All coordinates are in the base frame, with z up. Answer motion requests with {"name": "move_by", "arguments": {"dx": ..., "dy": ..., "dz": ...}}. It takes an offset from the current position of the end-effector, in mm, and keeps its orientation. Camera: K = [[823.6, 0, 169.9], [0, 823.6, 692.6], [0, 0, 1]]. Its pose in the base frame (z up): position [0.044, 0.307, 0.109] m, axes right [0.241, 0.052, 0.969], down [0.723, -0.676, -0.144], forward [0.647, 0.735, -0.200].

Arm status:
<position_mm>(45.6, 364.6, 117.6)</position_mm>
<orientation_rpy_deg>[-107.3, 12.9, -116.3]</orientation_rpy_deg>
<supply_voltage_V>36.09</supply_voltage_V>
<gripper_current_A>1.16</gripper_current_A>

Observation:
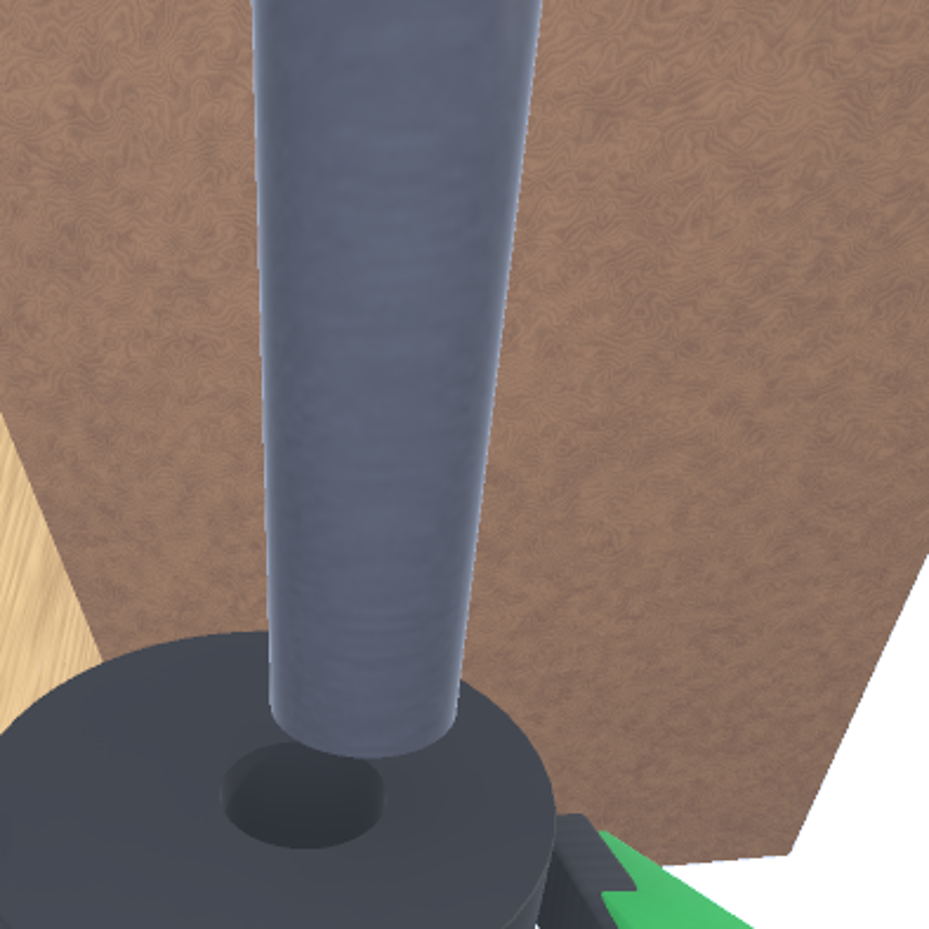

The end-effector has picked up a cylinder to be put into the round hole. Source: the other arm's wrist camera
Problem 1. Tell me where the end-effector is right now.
(45.6, 364.6, 117.6)
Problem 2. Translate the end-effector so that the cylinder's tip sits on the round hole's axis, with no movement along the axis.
{"name": "move_by", "arguments": {"dx": -0.3, "dy": 2.3, "dz": -5.0}}
